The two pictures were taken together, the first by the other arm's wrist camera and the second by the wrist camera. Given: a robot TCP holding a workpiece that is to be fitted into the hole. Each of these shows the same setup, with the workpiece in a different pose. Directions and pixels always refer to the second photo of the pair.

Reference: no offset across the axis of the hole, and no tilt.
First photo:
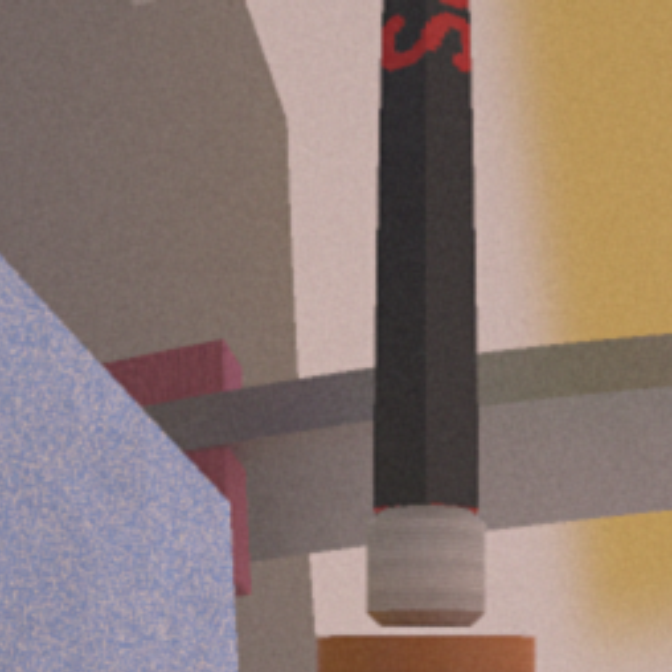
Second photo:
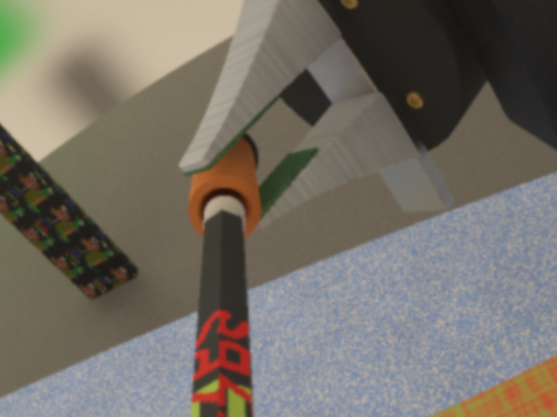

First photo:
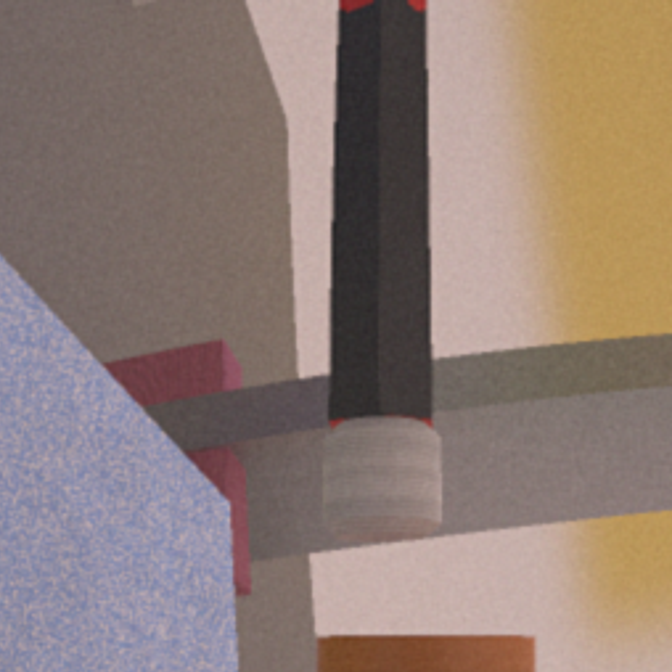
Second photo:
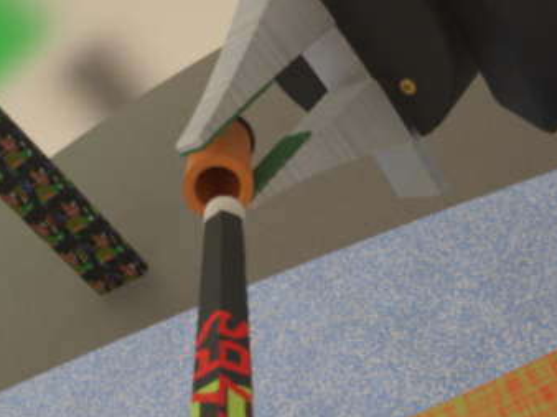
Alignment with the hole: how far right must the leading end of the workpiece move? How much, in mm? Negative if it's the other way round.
-1.9
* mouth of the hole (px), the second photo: x=217, y=188

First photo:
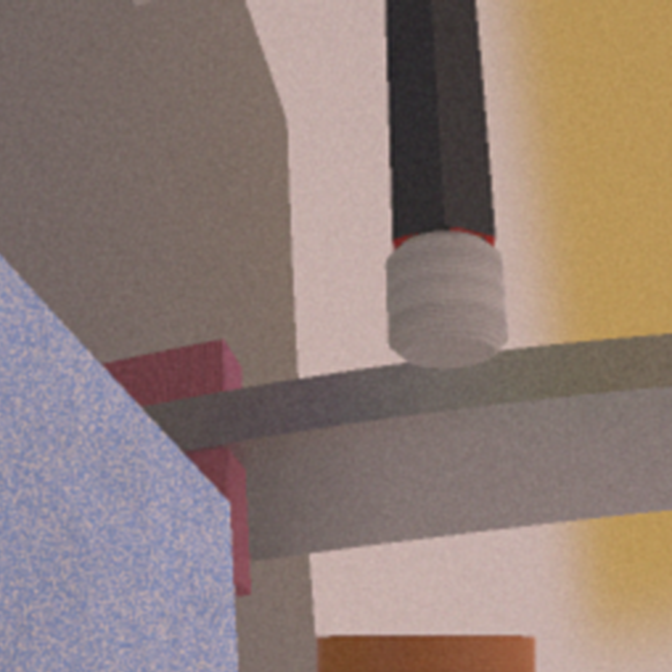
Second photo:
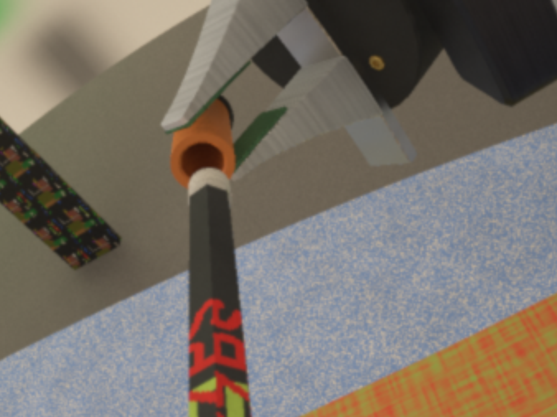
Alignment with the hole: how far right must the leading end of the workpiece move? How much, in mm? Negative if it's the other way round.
-1.4
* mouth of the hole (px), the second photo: x=202, y=163
